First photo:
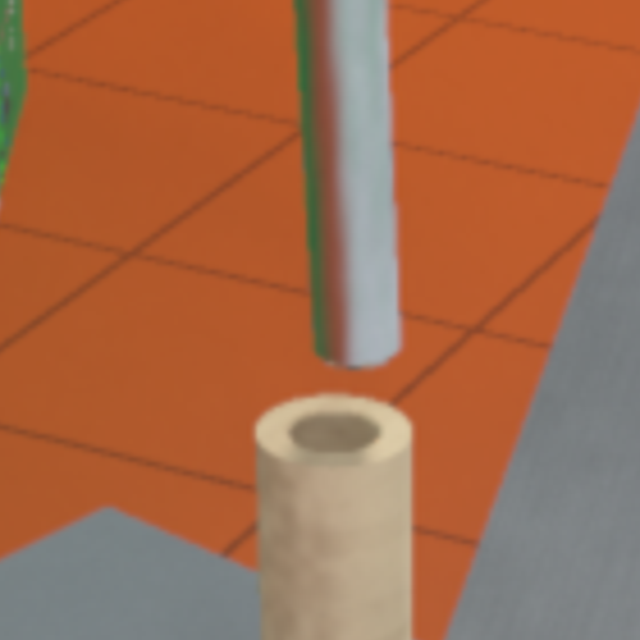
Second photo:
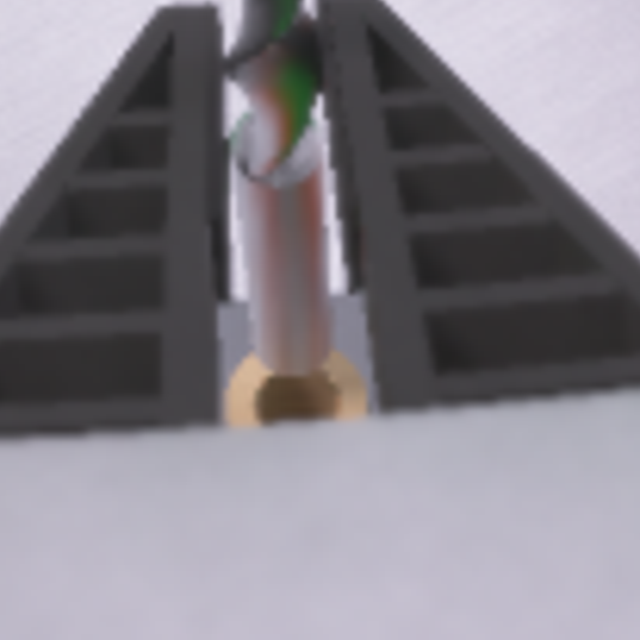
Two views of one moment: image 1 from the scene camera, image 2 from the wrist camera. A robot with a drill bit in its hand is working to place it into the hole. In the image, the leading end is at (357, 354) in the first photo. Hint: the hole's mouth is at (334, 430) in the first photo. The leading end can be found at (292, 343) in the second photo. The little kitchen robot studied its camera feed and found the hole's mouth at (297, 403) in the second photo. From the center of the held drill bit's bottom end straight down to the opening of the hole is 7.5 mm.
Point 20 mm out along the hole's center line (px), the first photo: (332, 198)
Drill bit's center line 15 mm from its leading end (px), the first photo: (348, 174)
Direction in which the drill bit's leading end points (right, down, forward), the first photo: [0.02, 0.84, 0.54]
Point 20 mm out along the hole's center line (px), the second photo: (287, 309)
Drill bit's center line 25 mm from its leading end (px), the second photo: (283, 226)
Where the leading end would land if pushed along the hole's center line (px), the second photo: (296, 377)
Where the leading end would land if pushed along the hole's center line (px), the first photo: (357, 440)

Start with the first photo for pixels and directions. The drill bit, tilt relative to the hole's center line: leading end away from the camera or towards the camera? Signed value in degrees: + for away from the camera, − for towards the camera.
-1

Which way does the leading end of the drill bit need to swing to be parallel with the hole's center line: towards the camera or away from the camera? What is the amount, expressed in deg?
1° away

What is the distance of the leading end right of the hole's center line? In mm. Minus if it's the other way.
2

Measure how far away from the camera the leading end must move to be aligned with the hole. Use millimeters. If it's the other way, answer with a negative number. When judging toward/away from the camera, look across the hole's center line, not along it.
2

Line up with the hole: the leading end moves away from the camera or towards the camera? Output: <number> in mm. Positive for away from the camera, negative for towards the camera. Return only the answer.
2

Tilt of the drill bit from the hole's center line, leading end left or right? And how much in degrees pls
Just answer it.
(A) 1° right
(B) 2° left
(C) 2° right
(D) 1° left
C
